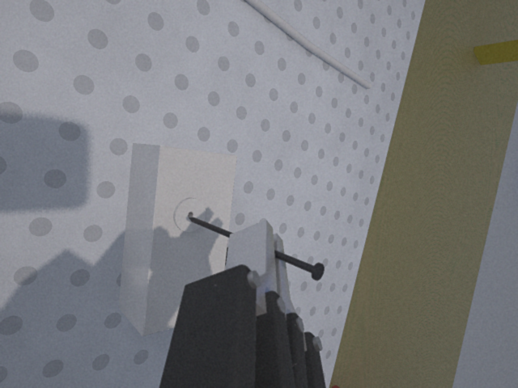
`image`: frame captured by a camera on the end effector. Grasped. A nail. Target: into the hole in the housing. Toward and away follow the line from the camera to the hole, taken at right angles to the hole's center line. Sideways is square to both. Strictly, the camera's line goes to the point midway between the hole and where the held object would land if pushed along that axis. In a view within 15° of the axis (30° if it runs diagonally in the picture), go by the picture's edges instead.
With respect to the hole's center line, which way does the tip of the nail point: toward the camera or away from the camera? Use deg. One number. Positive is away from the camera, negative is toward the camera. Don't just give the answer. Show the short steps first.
If it were straight, the nail would be seen about 32° from end-on
It's seen about 34° from end-on
Its rear end leans 34 - 32 = 2° away from the camera, so its tip points toward the camera
Answer: -2
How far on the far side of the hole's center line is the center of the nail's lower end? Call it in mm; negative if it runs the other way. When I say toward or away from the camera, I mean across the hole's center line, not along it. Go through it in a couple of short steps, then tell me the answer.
Tip at (188, 217), hole at (191, 215)
Gap along the axis ≈ 3.0 mm
Pushed straight in, it lands at (185, 216)
Its miss has a component of 4.1 px toward the camera
Scale that way ≈ 1.7 px/mm
Offset = 4.1 / 1.7 = 2.4 mm
Answer: -2.4
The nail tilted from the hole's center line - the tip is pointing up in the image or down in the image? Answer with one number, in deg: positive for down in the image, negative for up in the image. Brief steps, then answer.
Tip at (188, 217)
50 mm back along its center line: (257, 246)
If it were straight, that would be at (254, 244)
The difference has a component of 0.4 px down in the image
At about 2.64 px/mm, that's 0.4 / 2.64 = 0.2 mm
Its rear end leans asin(0.2 / 50) = 0° that way
Answer: 0
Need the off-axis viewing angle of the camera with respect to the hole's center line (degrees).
32°
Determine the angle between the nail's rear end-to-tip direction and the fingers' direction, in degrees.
49°
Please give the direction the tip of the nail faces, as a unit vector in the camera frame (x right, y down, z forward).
[-0.68, -0.15, 0.72]
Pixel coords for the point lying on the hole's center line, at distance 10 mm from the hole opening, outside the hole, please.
(201, 219)
